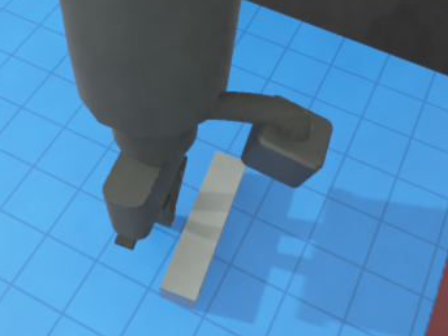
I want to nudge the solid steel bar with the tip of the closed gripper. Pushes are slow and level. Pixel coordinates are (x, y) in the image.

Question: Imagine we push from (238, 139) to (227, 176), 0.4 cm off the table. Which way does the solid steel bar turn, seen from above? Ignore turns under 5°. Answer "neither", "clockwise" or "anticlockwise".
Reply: neither
